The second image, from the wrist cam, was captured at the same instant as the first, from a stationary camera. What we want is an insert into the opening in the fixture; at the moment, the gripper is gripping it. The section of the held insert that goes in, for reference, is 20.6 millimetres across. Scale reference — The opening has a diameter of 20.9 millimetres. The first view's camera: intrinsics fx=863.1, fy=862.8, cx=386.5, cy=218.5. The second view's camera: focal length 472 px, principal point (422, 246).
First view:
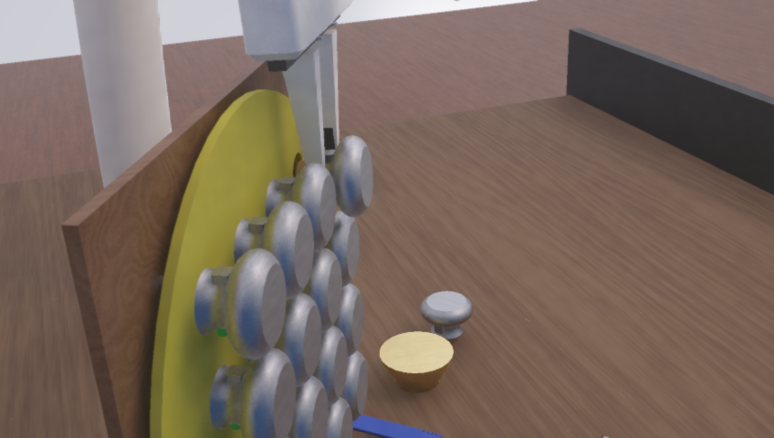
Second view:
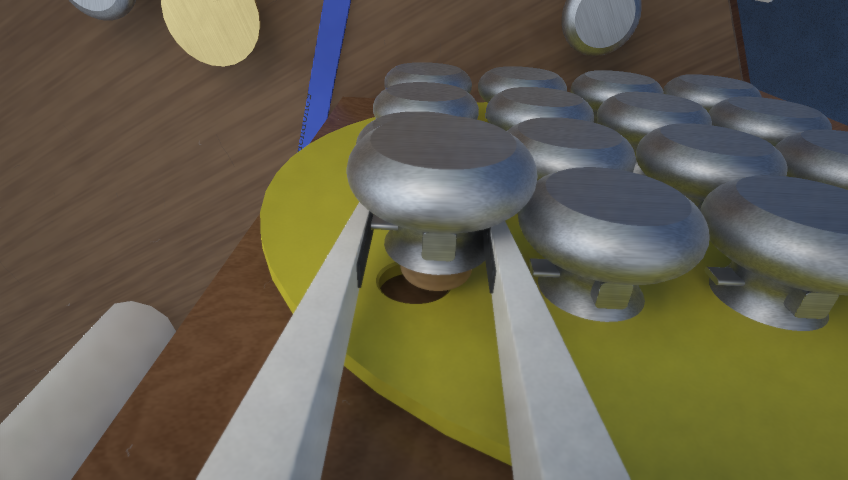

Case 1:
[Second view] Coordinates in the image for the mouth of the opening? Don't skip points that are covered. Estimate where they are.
(414, 280)

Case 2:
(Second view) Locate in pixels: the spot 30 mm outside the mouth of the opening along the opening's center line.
(417, 184)

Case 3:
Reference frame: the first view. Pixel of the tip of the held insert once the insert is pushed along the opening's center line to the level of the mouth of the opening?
(295, 177)

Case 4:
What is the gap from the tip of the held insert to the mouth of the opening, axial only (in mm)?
2.9

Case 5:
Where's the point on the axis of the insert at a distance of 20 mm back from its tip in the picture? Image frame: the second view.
(439, 209)

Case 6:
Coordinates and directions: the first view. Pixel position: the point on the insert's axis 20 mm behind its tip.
(333, 177)

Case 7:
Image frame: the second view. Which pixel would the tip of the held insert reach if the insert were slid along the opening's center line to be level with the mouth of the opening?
(435, 277)

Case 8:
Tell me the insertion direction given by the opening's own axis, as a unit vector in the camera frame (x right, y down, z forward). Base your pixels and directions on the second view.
[-0.04, 0.86, 0.52]

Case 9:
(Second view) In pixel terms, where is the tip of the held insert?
(436, 269)

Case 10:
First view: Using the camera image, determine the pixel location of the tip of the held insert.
(300, 177)

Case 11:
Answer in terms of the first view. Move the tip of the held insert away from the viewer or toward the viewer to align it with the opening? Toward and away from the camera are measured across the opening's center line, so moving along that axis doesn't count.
away

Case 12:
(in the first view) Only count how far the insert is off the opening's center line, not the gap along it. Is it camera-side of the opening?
Yes.

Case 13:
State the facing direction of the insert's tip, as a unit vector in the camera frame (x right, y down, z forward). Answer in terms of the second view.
[-0.03, 0.83, 0.56]

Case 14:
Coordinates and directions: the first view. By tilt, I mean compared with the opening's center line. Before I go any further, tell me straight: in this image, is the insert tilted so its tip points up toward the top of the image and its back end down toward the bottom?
No

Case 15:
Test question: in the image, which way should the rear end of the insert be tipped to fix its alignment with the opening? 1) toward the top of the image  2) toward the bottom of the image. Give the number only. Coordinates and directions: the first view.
2

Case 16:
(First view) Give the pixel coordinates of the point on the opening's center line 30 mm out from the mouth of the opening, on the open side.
(347, 172)

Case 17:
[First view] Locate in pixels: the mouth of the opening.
(298, 171)

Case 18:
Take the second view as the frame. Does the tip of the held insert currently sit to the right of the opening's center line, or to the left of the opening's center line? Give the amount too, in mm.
6.1 mm right

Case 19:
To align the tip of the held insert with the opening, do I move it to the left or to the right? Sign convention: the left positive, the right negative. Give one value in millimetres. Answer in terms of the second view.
+6.1
